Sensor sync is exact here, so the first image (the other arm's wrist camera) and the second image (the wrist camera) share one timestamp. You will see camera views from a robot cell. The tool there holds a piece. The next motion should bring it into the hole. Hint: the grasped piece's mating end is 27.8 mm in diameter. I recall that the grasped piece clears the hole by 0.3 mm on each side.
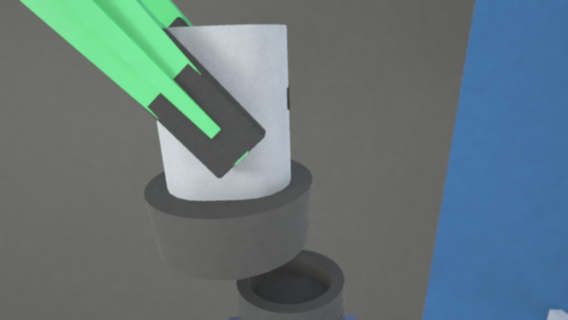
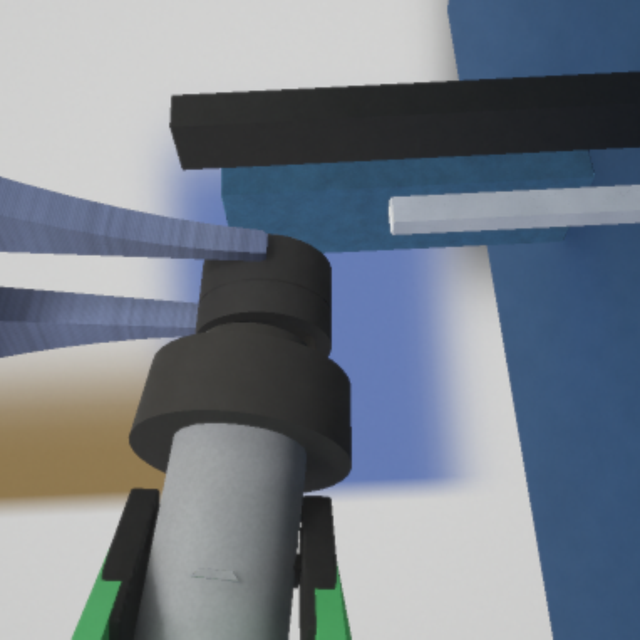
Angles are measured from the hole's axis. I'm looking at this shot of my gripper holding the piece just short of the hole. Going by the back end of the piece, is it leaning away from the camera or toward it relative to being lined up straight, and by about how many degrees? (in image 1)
Toward the camera, 4°
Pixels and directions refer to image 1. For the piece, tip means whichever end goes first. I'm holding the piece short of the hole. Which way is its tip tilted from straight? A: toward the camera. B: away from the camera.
B
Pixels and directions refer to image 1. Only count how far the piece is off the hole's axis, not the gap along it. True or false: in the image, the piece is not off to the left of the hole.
False
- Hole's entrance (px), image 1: (290, 276)
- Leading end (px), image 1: (237, 253)
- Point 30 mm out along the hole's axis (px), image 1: (287, 192)
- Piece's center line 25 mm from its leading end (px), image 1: (231, 182)
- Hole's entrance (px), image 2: (263, 346)
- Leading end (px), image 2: (255, 350)
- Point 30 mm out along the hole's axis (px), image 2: (256, 457)
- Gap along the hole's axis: 0.010 m
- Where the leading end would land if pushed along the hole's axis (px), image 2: (258, 313)
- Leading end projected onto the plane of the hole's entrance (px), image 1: (239, 280)
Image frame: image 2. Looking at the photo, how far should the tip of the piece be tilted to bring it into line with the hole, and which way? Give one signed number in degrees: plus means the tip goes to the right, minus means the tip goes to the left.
-4°
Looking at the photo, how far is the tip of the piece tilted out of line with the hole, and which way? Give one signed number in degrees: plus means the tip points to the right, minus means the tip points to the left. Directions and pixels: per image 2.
4°
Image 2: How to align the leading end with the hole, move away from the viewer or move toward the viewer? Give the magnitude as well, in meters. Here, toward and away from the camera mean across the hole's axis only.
0.017 m away
